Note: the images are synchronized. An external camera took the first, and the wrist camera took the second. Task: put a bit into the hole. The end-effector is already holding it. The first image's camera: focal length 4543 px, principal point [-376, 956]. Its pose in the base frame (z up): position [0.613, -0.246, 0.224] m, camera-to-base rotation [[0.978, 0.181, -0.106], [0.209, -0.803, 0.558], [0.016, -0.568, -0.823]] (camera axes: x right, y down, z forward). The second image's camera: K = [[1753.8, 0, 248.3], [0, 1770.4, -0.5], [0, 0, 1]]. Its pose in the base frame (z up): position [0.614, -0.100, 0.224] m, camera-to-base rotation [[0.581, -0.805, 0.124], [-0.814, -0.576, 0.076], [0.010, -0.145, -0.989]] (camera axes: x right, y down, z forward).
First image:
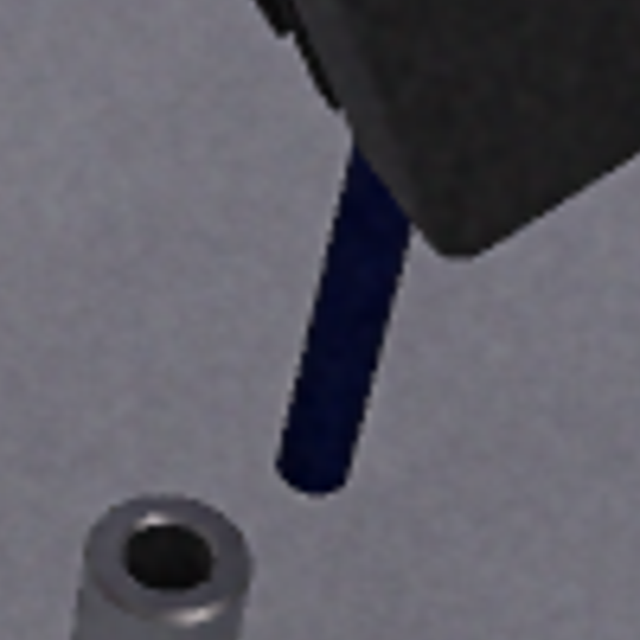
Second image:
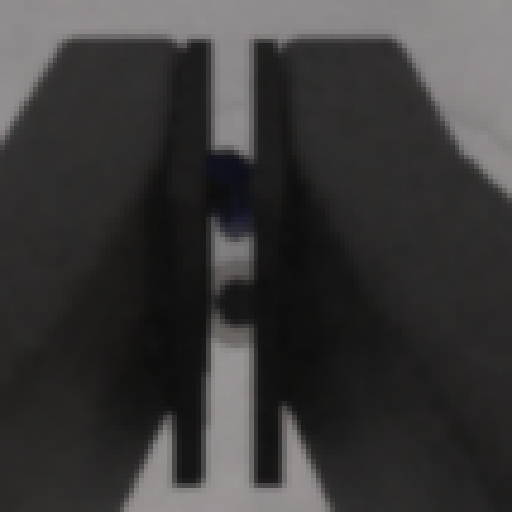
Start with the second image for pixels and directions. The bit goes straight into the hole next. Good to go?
No. Tilt the bit's rear end 2° toward the bottom of the picture, pivoting on its leading end. Shift the bit 7.6 mm toward the bottom of the picture. Then push it straight in.
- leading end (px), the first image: [311, 472]
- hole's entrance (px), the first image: [169, 553]
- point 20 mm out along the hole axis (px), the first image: [220, 265]
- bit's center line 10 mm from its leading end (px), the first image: [347, 327]
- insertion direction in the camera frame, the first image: [-0.02, 0.57, 0.82]
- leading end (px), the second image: [235, 221]
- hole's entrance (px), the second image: [238, 303]
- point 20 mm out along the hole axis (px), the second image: [239, 309]
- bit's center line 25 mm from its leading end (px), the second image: [232, 202]
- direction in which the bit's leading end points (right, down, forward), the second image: [0.00, 0.18, 0.98]
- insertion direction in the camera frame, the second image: [-0.01, 0.15, 0.99]
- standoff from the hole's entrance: 2.2 mm
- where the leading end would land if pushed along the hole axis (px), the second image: [235, 222]
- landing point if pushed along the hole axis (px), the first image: [304, 502]

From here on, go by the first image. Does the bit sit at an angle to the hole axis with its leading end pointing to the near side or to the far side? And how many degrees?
2° to the near side
